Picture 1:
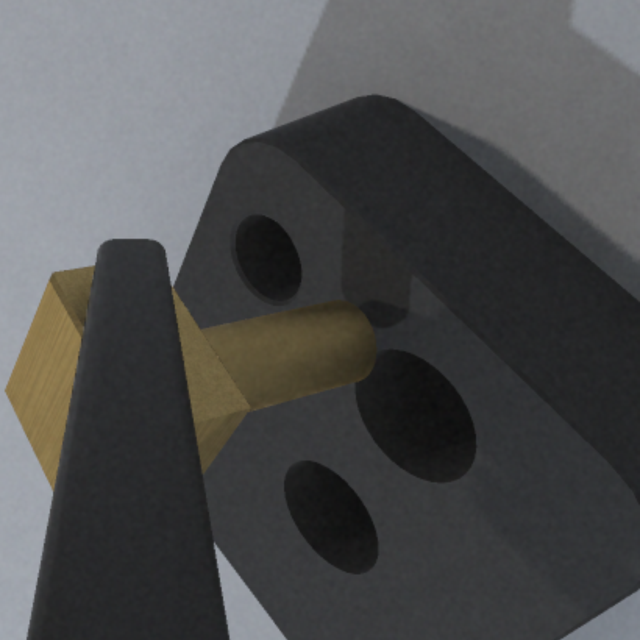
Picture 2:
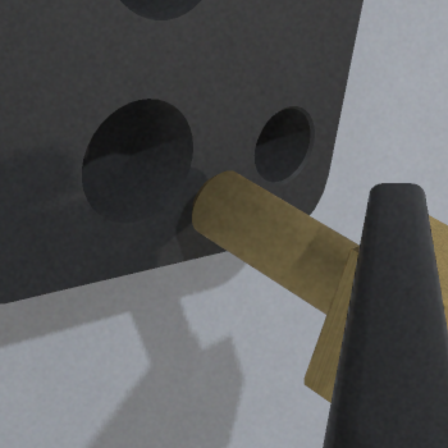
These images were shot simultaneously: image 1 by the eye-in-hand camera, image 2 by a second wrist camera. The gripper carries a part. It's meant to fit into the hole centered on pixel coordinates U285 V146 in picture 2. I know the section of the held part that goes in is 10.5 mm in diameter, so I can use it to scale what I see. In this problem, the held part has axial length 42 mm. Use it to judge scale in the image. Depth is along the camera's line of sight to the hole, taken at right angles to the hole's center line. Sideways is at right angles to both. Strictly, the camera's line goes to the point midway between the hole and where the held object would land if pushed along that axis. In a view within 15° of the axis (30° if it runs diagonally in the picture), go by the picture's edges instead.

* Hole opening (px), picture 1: x=264, y=259
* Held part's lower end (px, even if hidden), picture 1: x=351, y=339
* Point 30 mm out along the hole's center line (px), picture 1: x=94, y=338
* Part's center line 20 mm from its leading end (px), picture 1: x=229, y=369
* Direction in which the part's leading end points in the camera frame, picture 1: [0.86, -0.13, 0.50]
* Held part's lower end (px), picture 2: x=210, y=198
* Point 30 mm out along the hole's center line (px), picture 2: x=428, y=210
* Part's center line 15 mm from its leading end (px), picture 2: x=287, y=245
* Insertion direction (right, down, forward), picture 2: [-0.75, -0.34, 0.56]
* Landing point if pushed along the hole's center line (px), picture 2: x=196, y=190
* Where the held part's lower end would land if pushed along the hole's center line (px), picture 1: x=370, y=329

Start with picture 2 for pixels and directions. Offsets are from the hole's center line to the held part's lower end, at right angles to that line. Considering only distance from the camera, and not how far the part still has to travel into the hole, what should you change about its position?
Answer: Move it farther from the camera

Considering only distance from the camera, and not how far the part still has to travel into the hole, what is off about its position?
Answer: It is too close to the camera

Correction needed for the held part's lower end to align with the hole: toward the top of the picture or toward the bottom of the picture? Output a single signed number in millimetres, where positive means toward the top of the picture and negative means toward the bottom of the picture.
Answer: 13

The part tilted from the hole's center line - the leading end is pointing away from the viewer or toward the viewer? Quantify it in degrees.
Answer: 11° toward

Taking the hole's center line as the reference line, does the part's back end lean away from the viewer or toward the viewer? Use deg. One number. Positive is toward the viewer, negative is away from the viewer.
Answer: -11

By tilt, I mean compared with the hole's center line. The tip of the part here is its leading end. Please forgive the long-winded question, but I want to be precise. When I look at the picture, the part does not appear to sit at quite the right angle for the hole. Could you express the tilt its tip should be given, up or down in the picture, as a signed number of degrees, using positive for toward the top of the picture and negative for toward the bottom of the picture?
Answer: -4°
